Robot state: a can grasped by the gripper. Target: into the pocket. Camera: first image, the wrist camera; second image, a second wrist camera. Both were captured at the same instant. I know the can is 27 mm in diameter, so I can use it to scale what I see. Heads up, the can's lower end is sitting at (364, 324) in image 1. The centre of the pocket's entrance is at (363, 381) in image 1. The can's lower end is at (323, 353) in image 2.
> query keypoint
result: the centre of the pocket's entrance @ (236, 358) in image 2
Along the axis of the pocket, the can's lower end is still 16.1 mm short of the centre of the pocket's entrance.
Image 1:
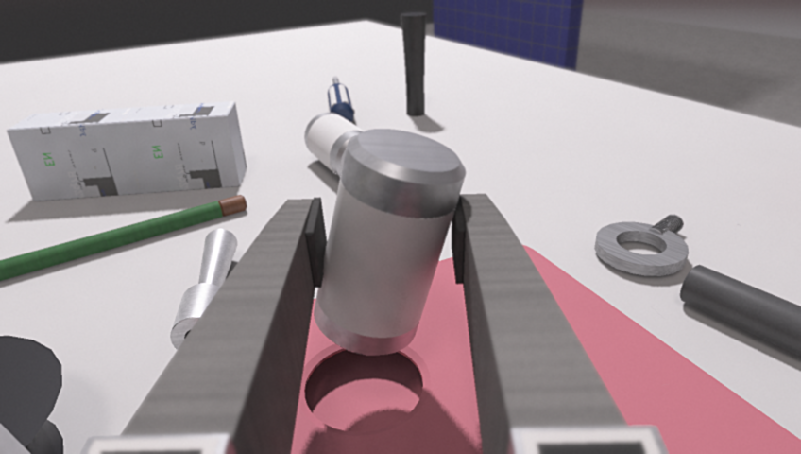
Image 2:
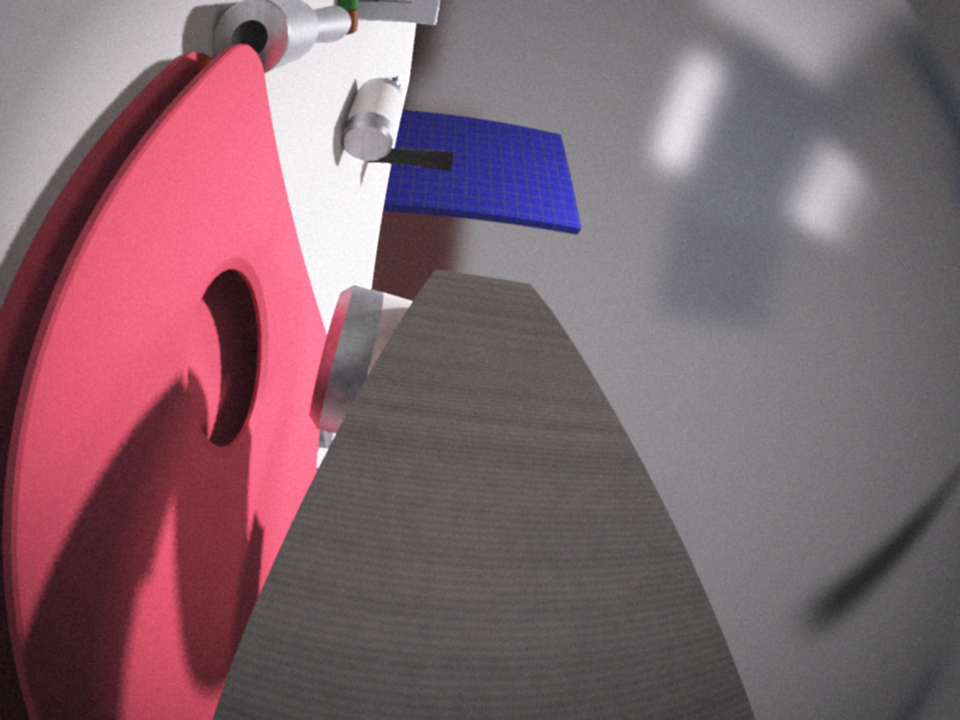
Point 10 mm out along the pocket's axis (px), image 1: (361, 352)
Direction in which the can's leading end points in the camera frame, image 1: [-0.23, 0.87, 0.45]
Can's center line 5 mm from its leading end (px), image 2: (349, 360)
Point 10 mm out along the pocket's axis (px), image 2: (286, 361)
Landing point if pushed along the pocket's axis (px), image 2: (243, 349)
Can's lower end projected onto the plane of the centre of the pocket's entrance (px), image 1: (367, 370)

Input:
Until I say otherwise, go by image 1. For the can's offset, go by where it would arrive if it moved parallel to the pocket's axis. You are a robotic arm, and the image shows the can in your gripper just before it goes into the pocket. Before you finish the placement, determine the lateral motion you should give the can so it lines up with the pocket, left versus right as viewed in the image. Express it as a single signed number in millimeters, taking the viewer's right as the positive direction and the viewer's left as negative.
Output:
-1.4 mm

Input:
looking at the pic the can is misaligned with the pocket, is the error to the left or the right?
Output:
to the right

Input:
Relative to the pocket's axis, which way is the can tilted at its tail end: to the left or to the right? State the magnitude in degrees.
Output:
15° right

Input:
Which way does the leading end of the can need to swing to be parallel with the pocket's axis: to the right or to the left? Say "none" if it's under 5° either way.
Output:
Right

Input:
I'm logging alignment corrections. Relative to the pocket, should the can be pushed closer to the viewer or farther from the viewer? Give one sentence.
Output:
It should be pushed closer to the viewer.

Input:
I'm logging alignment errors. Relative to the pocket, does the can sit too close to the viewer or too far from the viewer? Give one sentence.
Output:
It sits too far from the viewer.
